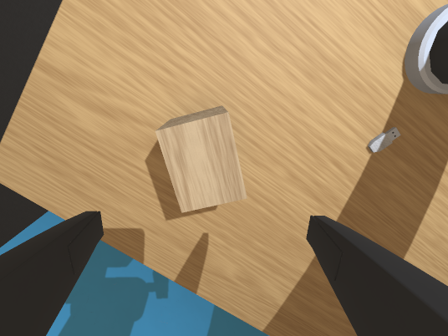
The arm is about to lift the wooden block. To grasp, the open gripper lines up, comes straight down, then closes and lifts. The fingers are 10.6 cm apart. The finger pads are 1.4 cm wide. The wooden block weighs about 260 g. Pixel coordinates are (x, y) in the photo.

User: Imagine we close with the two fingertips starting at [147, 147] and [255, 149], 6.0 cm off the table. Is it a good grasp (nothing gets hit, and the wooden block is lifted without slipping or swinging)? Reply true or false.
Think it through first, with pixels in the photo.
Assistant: Way in: clear.
The fingers overlap it by 2.5 cm from their tips.
Width at the pads: 7.0 cm
Once gripped, the pads press on it about 15° from head-on.
Weight: about 260 g
Center of mass: [203, 153], 1.0 cm horizontally from the middle of where it's gripped
The pads can hold that.
Answer: true
